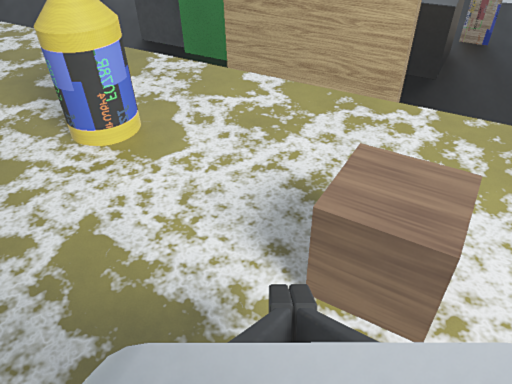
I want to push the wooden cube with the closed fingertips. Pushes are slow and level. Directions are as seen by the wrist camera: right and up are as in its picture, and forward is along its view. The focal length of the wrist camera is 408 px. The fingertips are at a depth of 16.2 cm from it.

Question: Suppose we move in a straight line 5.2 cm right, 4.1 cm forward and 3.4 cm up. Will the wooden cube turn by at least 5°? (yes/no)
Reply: no
